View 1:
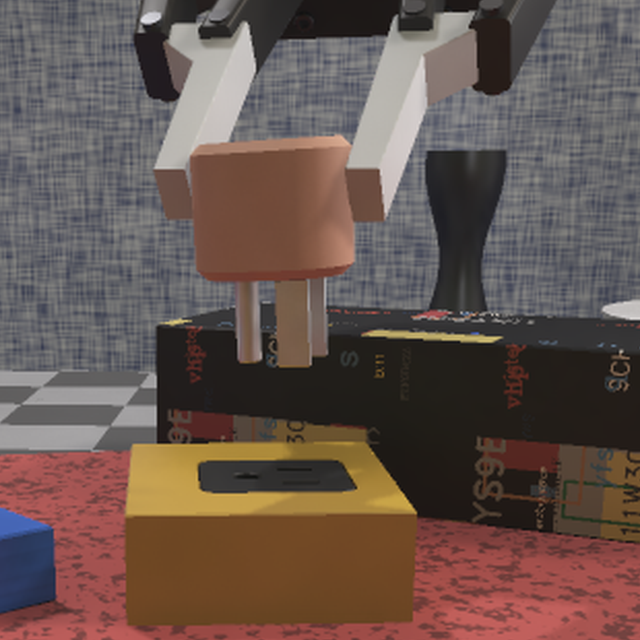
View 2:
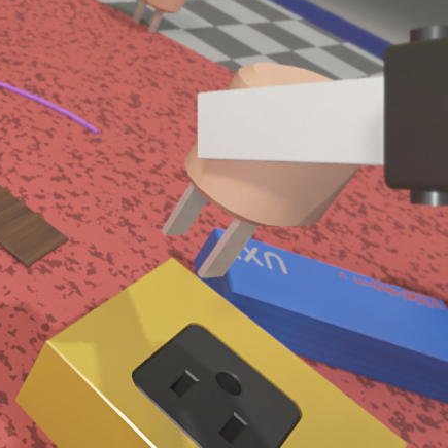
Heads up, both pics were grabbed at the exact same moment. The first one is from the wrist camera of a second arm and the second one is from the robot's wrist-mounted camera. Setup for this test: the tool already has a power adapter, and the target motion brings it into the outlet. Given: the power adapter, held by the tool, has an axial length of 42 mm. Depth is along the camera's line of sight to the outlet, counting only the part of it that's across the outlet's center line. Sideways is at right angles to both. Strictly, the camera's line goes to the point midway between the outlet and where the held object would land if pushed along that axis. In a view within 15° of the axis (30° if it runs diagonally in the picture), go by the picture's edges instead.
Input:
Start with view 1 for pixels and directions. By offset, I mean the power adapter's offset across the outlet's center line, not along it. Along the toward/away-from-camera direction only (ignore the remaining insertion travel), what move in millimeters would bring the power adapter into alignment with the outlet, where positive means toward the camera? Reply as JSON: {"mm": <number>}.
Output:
{"mm": -18.6}
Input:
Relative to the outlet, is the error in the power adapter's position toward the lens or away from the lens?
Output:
Toward the lens
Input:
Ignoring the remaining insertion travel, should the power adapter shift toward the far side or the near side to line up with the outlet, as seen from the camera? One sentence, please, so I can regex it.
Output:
It should shift toward the far side.
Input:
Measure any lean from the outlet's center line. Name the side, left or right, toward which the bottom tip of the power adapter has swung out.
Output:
right
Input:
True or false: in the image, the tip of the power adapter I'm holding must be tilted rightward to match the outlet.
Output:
False
